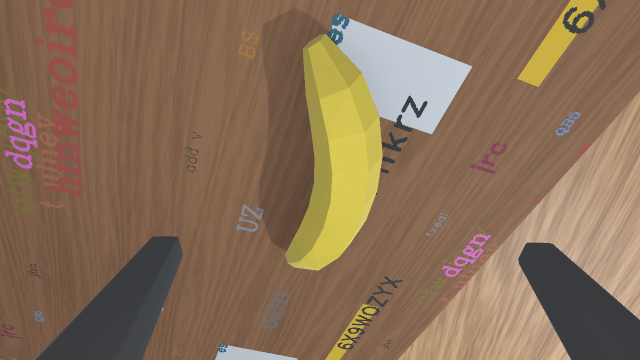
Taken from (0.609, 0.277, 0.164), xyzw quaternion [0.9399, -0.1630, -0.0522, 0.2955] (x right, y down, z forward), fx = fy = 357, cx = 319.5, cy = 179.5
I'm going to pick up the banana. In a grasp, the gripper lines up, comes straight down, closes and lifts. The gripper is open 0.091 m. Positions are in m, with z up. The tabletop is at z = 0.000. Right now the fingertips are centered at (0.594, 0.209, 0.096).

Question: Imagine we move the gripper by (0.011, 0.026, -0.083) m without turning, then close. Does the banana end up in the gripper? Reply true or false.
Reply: false
